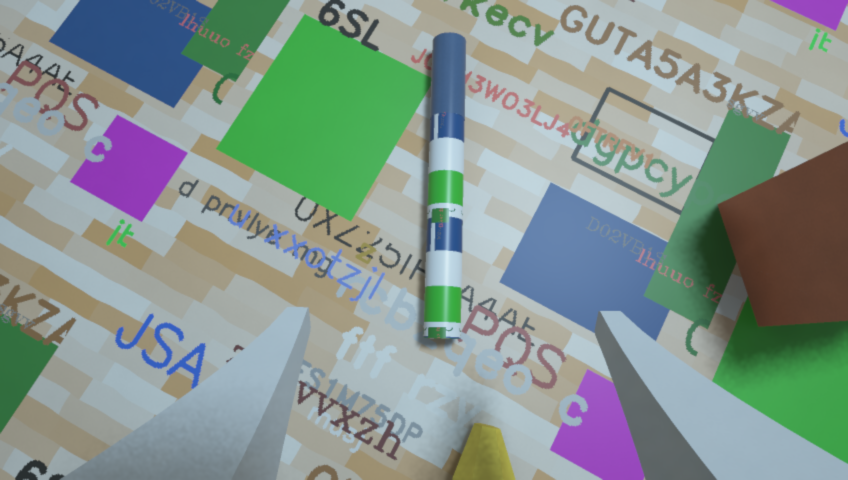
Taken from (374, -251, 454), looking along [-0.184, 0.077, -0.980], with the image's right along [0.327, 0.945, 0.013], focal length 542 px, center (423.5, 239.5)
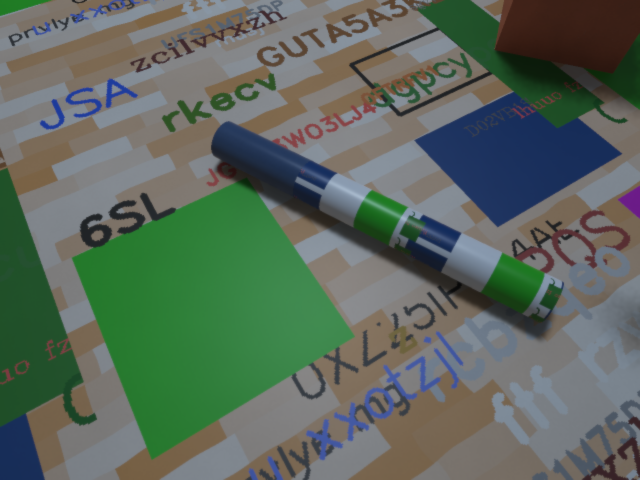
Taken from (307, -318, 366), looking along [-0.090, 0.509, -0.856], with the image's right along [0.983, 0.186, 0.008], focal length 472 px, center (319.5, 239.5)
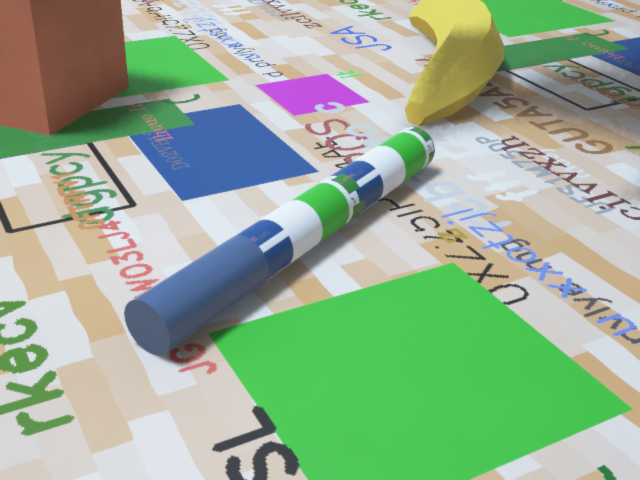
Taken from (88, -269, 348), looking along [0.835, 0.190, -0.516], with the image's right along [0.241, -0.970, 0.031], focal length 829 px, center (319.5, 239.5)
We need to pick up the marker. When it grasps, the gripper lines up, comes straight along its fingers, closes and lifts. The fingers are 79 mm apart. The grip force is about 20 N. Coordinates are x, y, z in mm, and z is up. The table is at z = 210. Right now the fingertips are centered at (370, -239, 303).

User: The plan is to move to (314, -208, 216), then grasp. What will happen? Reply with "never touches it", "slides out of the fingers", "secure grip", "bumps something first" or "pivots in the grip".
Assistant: secure grip
